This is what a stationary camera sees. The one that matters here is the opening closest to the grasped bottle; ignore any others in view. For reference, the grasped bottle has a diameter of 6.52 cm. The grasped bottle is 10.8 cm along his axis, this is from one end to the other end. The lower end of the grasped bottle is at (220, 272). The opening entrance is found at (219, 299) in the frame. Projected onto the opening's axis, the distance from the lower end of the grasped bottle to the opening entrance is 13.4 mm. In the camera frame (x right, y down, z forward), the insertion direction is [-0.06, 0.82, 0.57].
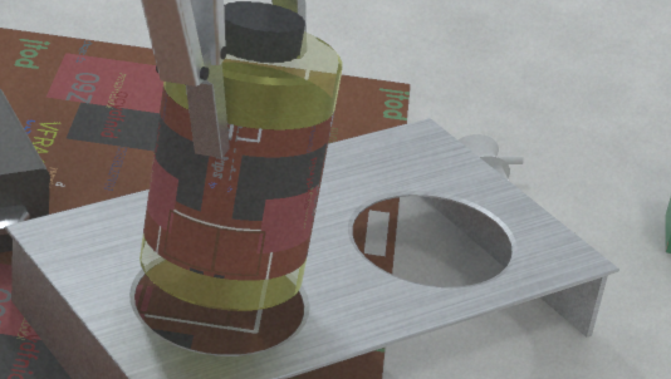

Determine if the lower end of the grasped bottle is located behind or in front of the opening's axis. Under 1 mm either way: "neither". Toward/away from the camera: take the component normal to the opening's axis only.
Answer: neither

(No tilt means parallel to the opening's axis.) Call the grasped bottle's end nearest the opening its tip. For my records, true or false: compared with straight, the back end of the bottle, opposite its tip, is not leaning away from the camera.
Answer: False

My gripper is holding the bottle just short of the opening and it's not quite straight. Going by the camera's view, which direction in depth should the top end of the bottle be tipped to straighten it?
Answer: Toward the camera

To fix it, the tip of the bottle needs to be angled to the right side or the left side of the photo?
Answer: It needs to be angled to the right side.

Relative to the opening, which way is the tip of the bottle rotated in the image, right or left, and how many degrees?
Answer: Left, 3 degrees

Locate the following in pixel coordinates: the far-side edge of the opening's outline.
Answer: (224, 250)

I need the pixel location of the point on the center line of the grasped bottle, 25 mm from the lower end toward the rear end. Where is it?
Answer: (229, 216)

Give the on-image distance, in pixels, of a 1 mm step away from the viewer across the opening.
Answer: 1.5

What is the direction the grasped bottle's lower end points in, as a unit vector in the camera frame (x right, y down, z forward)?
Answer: [-0.12, 0.89, 0.45]

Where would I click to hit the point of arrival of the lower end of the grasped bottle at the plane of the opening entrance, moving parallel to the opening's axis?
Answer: (217, 299)

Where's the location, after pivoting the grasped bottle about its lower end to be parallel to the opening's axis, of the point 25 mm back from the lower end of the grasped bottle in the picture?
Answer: (225, 220)

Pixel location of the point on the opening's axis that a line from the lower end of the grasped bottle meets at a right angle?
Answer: (222, 272)
